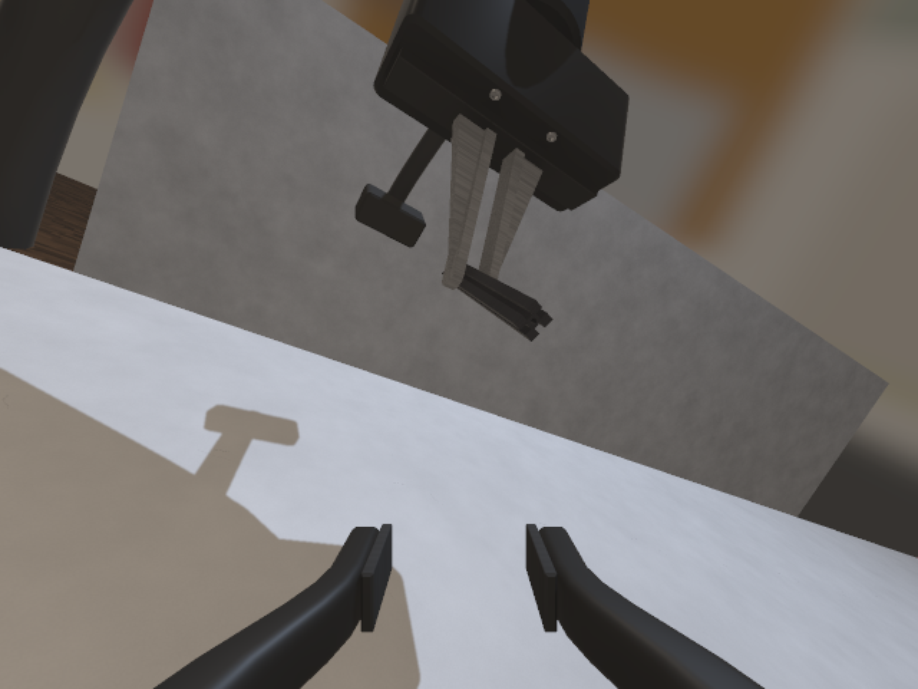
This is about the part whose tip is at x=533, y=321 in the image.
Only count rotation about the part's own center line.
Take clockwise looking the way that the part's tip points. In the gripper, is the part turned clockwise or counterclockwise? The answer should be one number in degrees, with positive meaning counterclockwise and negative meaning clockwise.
19

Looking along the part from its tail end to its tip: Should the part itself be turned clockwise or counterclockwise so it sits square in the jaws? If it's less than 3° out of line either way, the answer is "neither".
clockwise

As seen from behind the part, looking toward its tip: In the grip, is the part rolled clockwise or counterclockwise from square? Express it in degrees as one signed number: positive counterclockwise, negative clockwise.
19

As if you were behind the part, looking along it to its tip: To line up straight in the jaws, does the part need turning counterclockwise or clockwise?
clockwise
